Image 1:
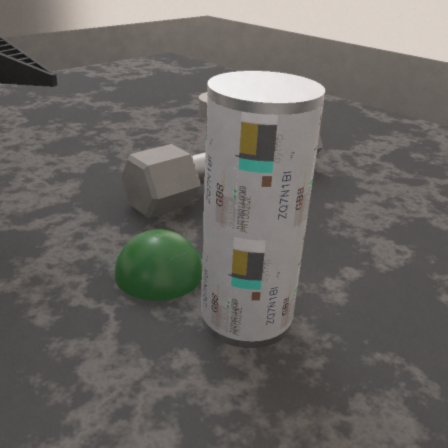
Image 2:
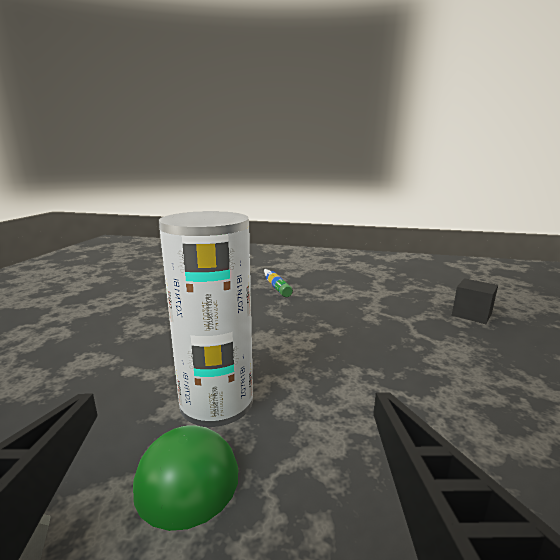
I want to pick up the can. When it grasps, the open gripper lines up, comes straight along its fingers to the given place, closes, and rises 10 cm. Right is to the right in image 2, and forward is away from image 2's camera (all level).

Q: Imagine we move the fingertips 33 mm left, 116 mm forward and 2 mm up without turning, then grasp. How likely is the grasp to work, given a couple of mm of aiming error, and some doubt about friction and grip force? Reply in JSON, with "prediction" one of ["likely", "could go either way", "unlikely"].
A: {"prediction": "unlikely"}

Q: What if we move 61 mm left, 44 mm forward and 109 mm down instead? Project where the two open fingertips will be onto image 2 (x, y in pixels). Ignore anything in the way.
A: (50, 530) and (202, 529)
